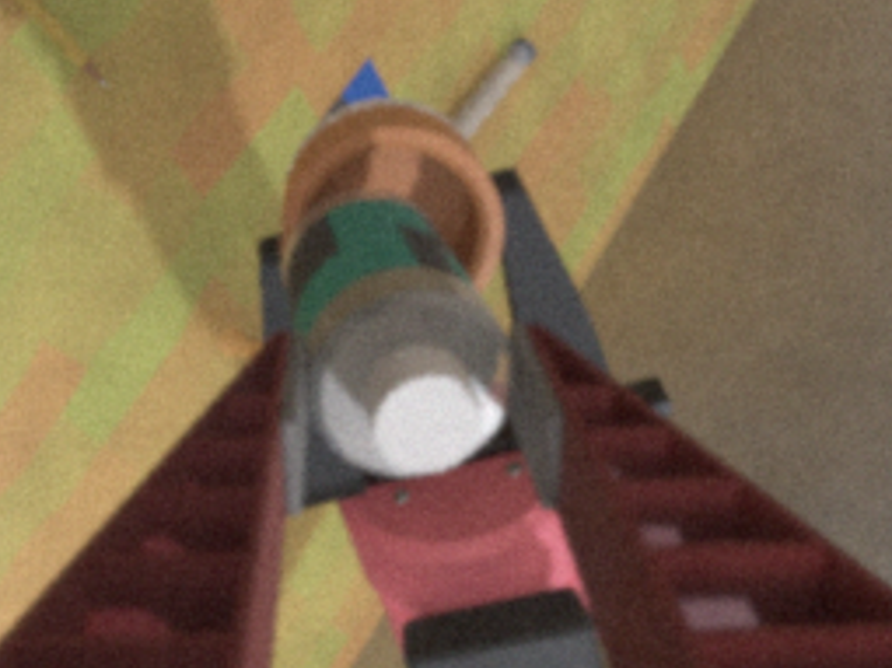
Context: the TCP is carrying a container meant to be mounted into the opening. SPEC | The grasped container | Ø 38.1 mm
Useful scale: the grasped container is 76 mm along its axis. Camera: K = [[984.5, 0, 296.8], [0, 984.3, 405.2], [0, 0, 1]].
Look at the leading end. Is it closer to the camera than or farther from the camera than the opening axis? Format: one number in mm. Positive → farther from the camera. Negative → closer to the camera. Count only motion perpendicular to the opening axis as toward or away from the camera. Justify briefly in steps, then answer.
Leading end at [361, 265], opening at [391, 239]
Gap along the axis ≈ 3.0 mm
Pushed straight in, it lands at [361, 260]
Its miss has a component of 14.8 px farther from the camera
Scale that way ≈ 3.97 px/mm
Offset = 14.8 / 3.97 = 3.7 mm
=> 3.7
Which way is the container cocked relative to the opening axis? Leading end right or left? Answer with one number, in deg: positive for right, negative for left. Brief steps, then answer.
Leading end at [361, 265]
50 mm back along its center line: [401, 358]
If it were straight, that would be at [375, 360]
The difference has a component of 25.9 px right
At about 5.23 px/mm, that's 25.9 / 5.23 = 5.0 mm
Its tail end leans asin(5.0 / 50) = 6° that way, so its leading end points left
=> -6
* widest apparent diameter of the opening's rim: 179 px
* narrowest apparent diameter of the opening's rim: 167 px
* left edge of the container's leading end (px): [291, 281]
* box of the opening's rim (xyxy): [303, 151, 480, 319]
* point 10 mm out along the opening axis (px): [395, 254]
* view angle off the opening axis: 20 degrees
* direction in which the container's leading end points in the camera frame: [-0.09, -0.48, 0.87]
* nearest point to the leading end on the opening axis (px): [392, 243]
